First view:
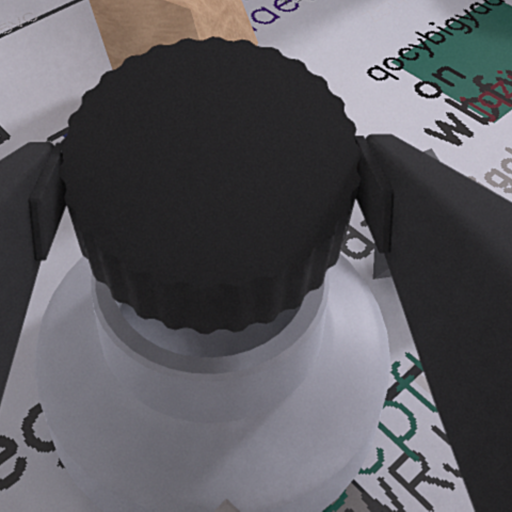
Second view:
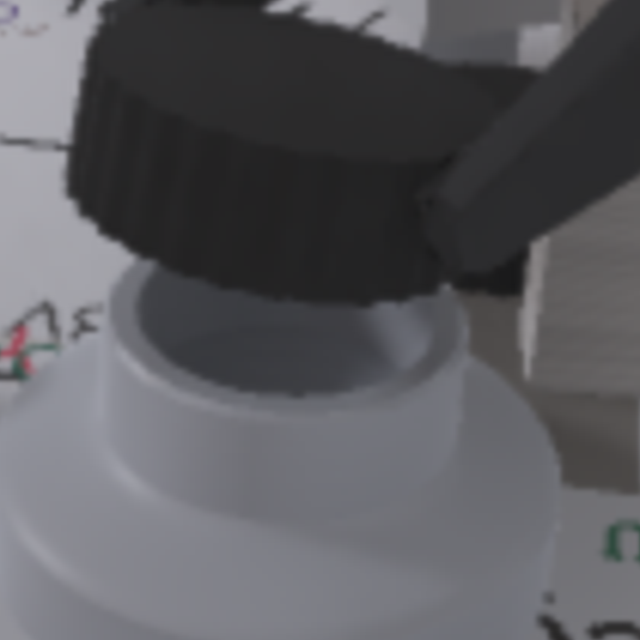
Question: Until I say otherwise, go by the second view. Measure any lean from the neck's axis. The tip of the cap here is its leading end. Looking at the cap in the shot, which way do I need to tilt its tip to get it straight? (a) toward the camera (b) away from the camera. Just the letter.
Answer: b
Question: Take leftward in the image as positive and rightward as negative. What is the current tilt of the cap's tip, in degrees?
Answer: 8°
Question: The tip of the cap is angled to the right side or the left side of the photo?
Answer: It is angled to the left side.
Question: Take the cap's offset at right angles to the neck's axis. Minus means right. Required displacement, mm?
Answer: -3.4 mm
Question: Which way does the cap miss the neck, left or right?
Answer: left
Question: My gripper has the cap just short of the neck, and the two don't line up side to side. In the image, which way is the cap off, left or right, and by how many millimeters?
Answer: Left, 3.4 mm
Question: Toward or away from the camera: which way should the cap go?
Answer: Away from the camera
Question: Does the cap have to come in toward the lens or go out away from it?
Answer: out
